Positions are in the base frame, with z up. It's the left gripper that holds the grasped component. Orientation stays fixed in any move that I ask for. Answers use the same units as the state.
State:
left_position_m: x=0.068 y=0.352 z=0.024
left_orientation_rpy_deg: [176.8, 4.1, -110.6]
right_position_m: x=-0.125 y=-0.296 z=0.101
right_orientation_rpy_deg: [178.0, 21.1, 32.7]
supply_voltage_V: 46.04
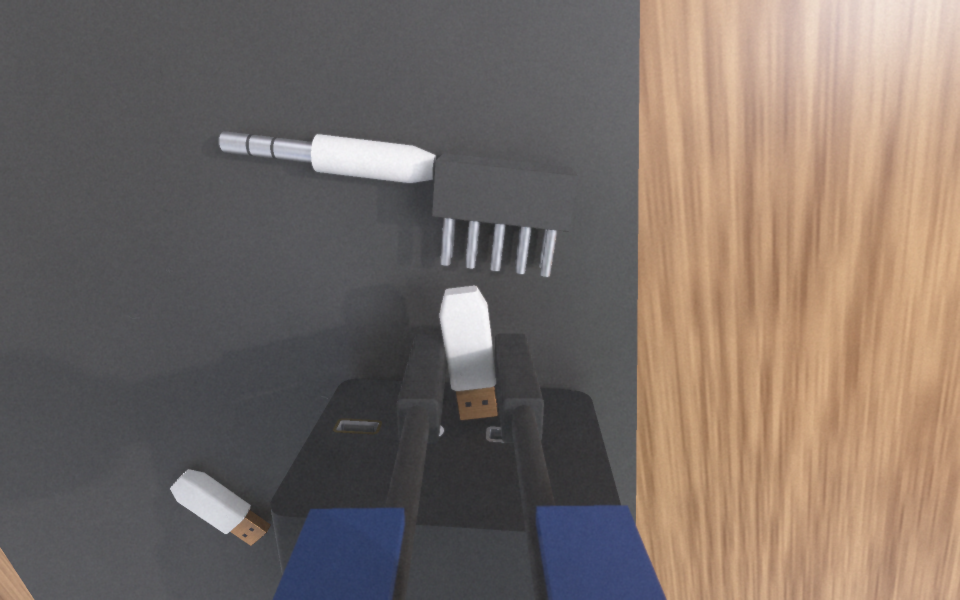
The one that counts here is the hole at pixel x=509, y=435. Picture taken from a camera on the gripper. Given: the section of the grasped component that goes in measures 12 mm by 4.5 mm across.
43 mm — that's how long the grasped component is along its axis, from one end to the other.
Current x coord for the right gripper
-0.125

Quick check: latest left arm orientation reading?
[176.8, 4.1, -110.6]
